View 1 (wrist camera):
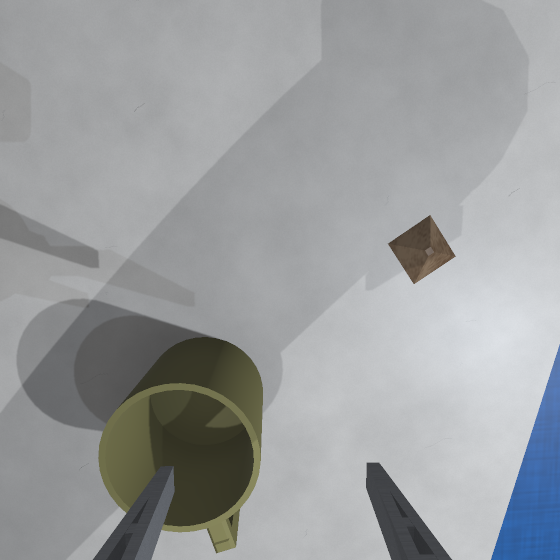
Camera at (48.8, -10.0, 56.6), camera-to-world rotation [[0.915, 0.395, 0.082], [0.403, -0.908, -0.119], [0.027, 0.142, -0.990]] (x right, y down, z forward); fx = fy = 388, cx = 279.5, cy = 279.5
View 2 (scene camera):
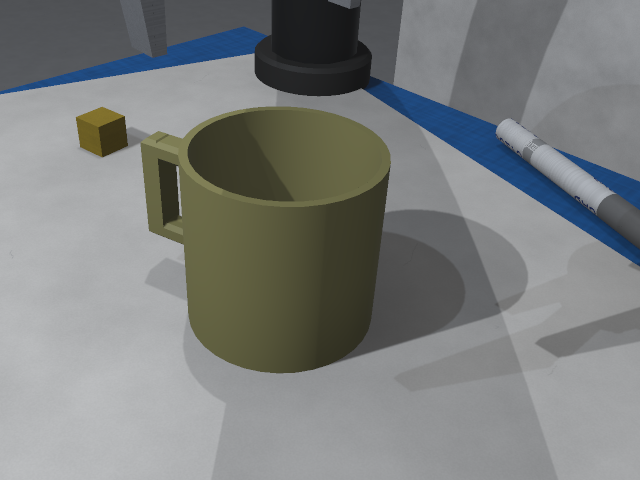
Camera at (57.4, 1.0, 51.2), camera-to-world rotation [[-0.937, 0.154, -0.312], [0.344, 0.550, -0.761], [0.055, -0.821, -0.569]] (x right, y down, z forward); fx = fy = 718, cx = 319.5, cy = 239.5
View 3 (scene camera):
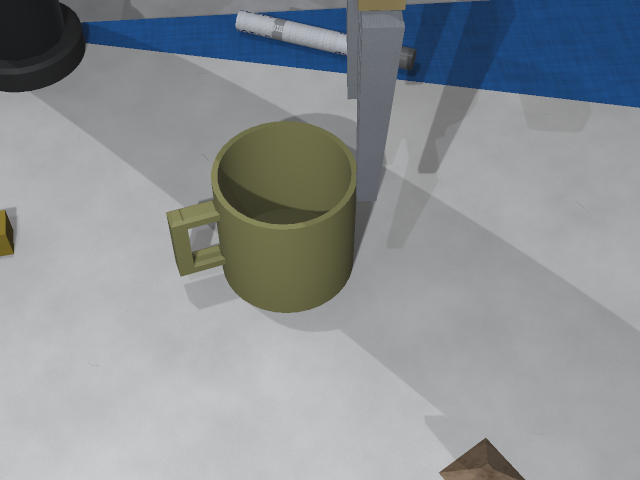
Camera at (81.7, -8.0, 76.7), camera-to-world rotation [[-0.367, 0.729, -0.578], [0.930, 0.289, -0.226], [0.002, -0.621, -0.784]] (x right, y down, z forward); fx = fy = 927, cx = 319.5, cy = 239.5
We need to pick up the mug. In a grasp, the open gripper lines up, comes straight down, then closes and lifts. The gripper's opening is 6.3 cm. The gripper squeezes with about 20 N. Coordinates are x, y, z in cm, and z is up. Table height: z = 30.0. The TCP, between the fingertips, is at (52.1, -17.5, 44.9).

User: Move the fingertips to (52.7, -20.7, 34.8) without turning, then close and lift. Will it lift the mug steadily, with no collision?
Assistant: Yes.
